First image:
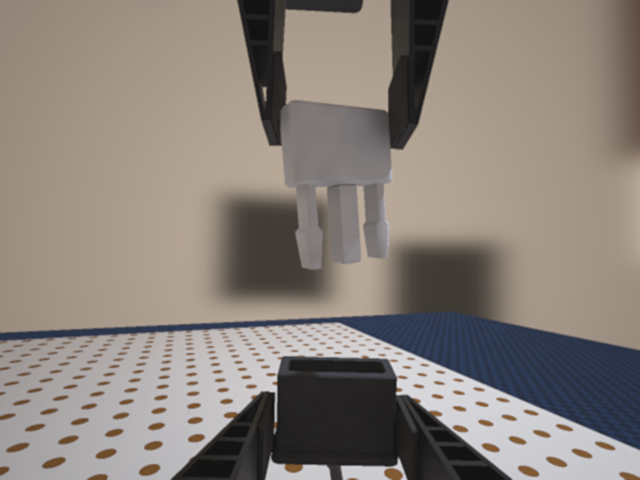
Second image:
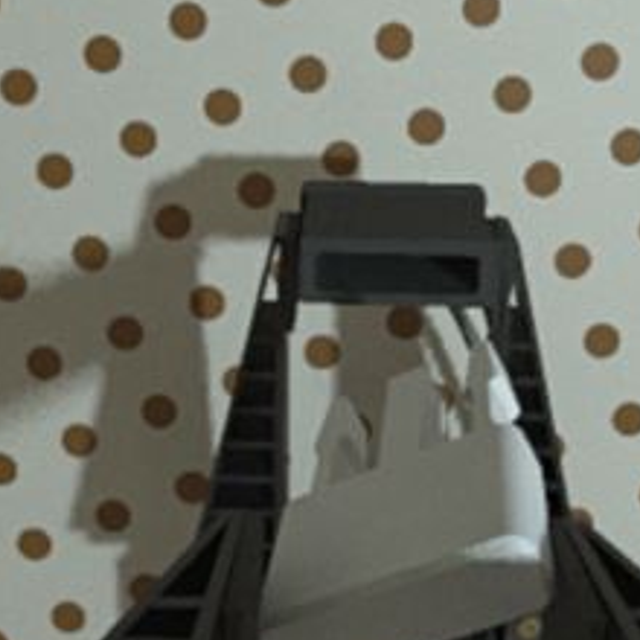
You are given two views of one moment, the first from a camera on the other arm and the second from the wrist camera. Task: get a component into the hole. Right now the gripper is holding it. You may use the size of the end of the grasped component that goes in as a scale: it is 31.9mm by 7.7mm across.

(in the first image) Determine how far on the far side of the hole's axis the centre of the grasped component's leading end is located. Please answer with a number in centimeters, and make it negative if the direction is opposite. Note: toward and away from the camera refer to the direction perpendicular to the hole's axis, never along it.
-0.30
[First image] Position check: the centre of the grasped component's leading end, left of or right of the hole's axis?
right
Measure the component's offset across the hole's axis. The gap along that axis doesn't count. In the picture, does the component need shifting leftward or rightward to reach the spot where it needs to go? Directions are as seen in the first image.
It needs shifting leftward.
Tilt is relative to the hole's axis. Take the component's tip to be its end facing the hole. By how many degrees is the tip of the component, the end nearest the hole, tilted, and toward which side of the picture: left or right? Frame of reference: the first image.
6° to the right
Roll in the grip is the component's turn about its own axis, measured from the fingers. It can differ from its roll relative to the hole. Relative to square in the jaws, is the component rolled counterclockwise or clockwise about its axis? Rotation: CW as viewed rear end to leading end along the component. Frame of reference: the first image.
counterclockwise
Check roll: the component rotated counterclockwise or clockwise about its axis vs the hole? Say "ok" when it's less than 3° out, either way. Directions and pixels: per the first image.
counterclockwise
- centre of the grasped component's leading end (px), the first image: (346, 262)
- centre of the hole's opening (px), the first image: (336, 366)
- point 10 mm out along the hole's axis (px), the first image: (337, 337)
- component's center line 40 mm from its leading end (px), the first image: (338, 136)
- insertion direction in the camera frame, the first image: [-0.03, 1.00, 0.08]
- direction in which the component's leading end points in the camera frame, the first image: [0.07, 0.99, 0.08]
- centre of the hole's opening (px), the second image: (397, 273)
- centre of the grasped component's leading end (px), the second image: (417, 390)
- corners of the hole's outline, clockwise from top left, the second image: (314, 251), (481, 255), (478, 295), (314, 291)
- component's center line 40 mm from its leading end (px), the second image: (403, 569)
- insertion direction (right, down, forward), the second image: [0.01, -0.28, 0.96]
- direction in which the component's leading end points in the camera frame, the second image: [0.11, -0.28, 0.96]
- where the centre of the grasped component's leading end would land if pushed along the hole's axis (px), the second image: (406, 288)
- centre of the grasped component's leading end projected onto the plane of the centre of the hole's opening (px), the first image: (342, 370)
